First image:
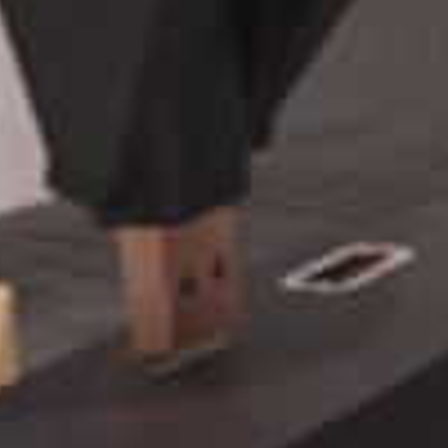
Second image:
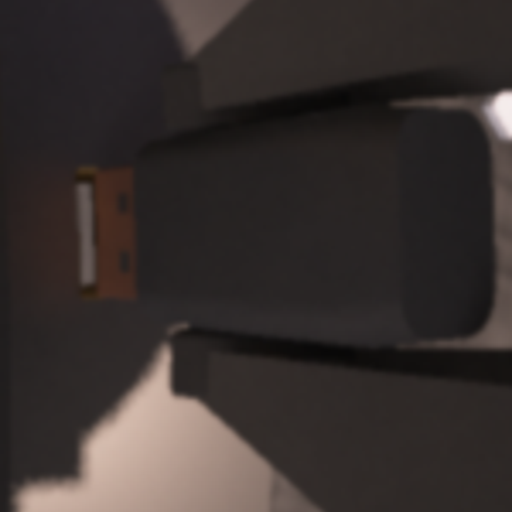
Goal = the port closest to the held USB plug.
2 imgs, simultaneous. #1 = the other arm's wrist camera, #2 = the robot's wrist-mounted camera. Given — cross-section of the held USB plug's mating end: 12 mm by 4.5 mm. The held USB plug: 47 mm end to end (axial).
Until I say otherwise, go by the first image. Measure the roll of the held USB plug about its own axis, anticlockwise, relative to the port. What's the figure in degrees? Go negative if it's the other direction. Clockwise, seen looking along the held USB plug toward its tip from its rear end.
-1

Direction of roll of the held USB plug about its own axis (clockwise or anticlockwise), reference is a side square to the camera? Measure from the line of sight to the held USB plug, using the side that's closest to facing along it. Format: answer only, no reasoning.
Clockwise

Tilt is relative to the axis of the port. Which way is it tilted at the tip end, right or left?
right

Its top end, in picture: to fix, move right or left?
right
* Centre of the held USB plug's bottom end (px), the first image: (189, 338)
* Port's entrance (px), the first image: (180, 354)
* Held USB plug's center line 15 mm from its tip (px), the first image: (168, 176)
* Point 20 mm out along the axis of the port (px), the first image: (165, 138)
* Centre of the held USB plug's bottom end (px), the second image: (115, 232)
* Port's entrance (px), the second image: (98, 233)
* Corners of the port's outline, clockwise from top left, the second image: (74, 169), (116, 169), (120, 296), (79, 299)
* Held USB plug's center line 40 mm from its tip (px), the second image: (382, 225)
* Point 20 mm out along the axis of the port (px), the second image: (219, 230)
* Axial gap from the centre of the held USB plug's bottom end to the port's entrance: 1.5 mm
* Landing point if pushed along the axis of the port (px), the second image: (107, 232)
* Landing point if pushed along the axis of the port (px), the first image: (191, 354)
